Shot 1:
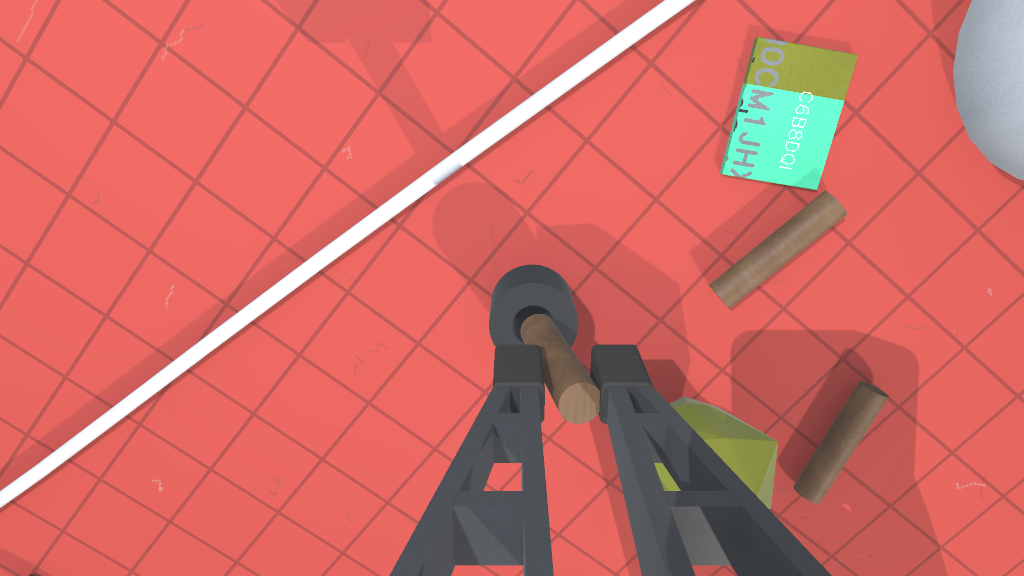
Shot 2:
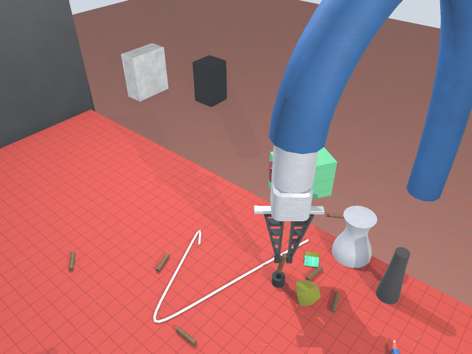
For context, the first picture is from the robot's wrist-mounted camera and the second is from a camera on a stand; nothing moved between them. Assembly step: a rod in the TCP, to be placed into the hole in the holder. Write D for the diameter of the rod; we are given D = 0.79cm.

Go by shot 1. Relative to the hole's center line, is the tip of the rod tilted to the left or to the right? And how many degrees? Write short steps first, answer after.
Tip at [537, 330]
30 mm back along its center line: [572, 389]
If it were straight, that would be at [544, 391]
The difference has a component of 28.5 px to the right
At about 5.54 px/mm, that's 28.5 / 5.54 = 5.1 mm
Its back end leans asin(5.1 / 30) = 10° that way, so its tip points to the left
Final answer: Left, 10°
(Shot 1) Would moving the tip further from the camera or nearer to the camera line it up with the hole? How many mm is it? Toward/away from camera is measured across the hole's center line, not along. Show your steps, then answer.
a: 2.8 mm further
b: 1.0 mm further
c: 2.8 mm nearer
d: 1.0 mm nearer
Shot 1: tip at [537, 330], hole at [533, 325]
Shot 2: tip at [279, 270], hole at [278, 276]
Let g be the gap along the axis, d the offset away from shot 1's camera, and s the offset to the right in shot 1
s ≈ 0.9 mm
In shot 1 it looks 1.2 mm out along the axis: 0.36 g + 0.93 d - 0.01 s = 1.2
In shot 2 it looks 8.9 mm out along the axis: 0.63 g - 0.75 d + 0.19 s = 8.9
Solving: g = 10.5 mm, d = -2.8 mm
Final answer: a
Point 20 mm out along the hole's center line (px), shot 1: [536, 359]
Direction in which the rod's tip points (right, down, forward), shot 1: [-0.17, -0.29, 0.94]
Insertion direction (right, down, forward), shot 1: [0.00, -0.31, 0.95]
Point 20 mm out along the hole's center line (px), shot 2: [279, 267]
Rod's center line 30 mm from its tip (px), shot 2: [283, 257]
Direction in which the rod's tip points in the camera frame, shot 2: [-0.17, 0.78, 0.60]
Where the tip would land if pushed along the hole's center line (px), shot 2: [278, 274]
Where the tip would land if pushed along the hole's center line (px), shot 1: [536, 314]
